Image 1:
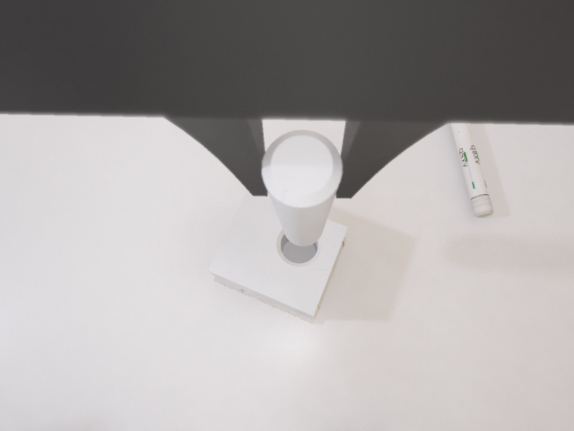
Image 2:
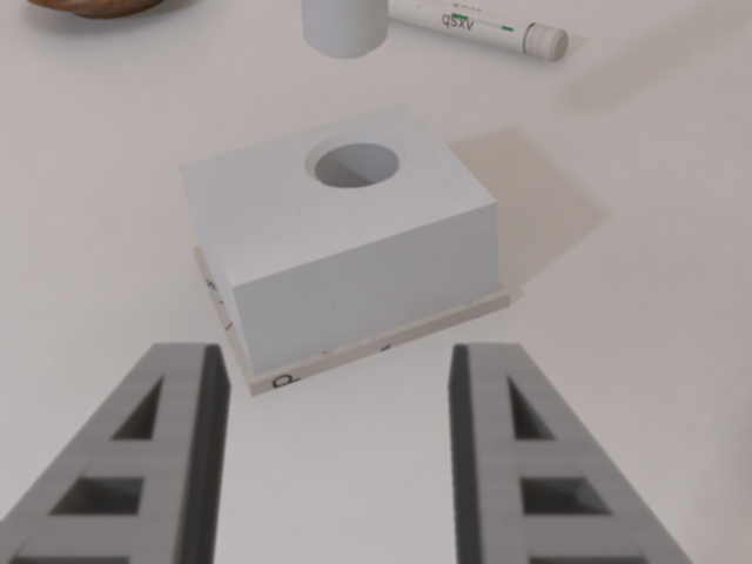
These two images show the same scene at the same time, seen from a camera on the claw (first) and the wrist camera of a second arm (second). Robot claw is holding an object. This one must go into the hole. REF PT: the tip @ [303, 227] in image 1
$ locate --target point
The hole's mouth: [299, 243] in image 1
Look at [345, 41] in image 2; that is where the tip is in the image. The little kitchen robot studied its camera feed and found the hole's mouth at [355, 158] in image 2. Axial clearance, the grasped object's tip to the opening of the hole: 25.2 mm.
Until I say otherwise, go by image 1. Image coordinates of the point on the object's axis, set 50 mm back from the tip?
[302, 200]
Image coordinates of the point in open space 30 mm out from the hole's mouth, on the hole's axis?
[299, 225]
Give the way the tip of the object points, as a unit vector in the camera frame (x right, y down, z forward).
[0.05, 0.18, 0.98]
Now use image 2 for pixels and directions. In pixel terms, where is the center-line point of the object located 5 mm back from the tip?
[345, 17]
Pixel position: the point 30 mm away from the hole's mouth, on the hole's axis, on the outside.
[338, 21]
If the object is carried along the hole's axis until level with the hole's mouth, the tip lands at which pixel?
[359, 153]
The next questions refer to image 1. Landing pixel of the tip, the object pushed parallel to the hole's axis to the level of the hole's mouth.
[302, 242]
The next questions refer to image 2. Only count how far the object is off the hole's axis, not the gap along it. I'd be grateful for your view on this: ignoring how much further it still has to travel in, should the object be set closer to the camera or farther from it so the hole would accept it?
closer
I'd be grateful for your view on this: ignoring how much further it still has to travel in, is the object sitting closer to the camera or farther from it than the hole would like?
farther
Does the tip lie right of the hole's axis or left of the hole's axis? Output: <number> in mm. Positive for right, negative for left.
1
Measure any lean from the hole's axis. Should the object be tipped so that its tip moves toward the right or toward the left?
Its tip should move toward the right.
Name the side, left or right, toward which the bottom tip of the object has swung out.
left
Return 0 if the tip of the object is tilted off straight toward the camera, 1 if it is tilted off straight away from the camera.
1
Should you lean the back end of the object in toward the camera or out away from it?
away
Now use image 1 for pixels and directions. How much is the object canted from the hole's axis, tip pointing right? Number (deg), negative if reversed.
1
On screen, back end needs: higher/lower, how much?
Higher, 8°
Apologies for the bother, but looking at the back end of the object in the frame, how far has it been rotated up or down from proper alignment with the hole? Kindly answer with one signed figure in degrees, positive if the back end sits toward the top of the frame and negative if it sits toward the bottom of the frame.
-8°
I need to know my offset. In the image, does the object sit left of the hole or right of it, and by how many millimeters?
Right of it, 2 mm
